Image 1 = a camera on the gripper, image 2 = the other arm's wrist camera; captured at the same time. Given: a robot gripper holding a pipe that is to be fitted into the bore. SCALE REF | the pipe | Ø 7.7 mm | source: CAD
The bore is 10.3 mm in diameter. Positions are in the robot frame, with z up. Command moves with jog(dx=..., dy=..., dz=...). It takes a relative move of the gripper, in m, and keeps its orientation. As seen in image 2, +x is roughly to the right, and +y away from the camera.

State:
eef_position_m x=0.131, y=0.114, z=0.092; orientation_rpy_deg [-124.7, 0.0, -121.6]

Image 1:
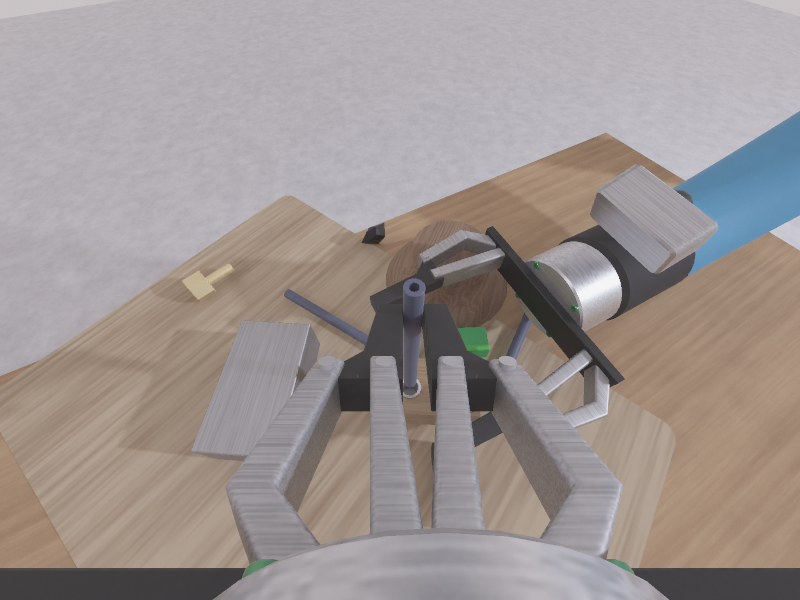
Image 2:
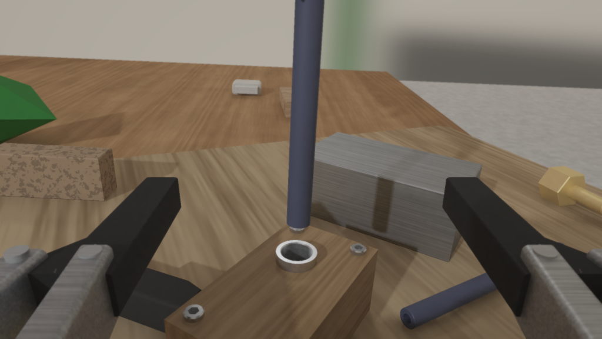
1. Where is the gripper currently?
x=0.131, y=0.114, z=0.092
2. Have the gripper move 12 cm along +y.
jog(dx=0.000, dy=0.120, dz=0.000)
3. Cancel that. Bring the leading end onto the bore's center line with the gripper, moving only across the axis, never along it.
jog(dx=0.000, dy=0.000, dz=0.000)
